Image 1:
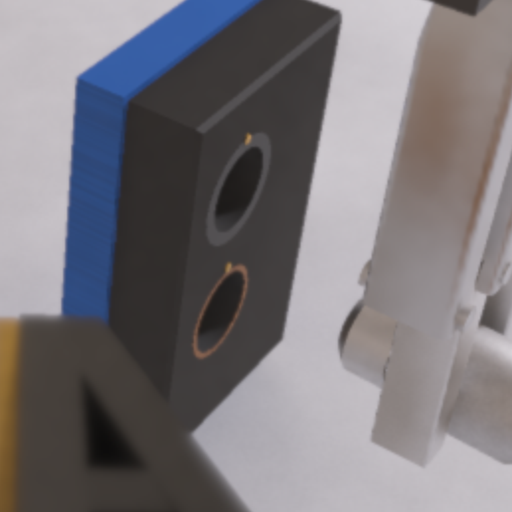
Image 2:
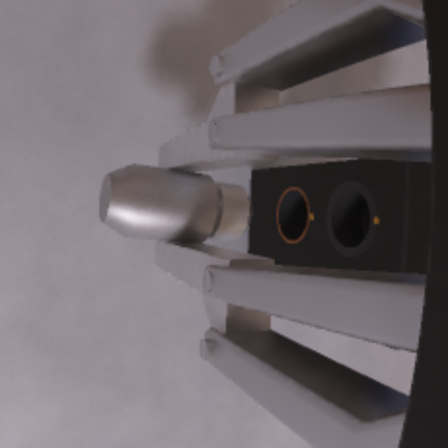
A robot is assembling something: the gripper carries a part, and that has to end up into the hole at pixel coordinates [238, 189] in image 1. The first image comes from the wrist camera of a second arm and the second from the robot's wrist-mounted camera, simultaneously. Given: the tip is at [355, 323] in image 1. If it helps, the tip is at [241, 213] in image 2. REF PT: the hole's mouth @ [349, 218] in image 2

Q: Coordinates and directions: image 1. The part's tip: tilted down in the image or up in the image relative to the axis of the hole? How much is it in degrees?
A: 2 degrees up
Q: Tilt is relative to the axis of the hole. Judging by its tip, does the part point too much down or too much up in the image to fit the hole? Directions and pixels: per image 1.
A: up
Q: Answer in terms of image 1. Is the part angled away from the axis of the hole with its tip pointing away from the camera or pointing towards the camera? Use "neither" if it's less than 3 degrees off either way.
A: Away
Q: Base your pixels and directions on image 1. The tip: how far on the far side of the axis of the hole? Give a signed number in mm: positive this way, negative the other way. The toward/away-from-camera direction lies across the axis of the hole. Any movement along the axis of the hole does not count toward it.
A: 12
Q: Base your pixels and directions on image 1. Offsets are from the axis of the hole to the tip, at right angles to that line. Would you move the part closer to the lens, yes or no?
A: Yes
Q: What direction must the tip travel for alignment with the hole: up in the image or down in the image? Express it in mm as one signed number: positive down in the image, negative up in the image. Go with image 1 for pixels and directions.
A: -14
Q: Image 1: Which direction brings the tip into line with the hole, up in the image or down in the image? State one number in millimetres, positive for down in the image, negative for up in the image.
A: -14
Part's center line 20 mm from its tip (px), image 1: [447, 370]
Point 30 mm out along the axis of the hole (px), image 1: [378, 250]
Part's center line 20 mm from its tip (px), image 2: [183, 206]
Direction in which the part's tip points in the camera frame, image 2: [0.92, 0.08, 0.38]
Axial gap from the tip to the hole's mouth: 29 mm
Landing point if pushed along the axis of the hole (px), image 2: [313, 216]
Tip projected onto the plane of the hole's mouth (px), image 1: [227, 263]
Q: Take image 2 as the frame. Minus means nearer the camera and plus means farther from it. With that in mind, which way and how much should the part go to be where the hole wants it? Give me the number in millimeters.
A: -19 mm
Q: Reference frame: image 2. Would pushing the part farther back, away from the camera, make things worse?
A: Yes
